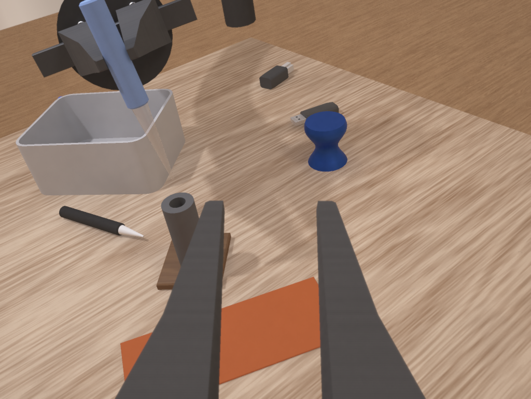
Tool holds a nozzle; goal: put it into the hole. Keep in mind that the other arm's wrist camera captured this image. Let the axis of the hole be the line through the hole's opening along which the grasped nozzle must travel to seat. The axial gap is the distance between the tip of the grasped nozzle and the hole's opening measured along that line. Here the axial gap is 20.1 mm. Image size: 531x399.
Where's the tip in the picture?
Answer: (173, 178)

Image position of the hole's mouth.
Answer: (177, 202)

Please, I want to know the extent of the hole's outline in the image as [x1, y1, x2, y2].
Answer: [169, 197, 185, 207]

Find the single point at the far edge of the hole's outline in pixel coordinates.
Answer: (176, 197)

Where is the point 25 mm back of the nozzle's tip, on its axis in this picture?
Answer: (156, 143)

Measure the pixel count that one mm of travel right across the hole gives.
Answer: 1.6

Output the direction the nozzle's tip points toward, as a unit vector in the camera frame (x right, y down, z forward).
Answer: [0.29, 0.81, 0.52]

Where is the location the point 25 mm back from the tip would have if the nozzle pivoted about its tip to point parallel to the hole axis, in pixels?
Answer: (162, 143)

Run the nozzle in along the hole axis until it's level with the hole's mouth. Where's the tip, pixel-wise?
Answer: (180, 204)

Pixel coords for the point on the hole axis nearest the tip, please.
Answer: (169, 176)

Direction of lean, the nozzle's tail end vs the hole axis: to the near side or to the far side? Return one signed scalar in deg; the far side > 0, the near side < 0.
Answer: 8.0

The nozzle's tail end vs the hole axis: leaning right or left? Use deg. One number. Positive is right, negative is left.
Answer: -7.4

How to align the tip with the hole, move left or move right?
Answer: Left

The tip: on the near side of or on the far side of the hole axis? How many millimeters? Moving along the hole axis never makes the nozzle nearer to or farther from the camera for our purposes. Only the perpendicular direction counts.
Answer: Near side, 3.4 mm

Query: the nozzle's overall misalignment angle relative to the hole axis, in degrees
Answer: 10.9°
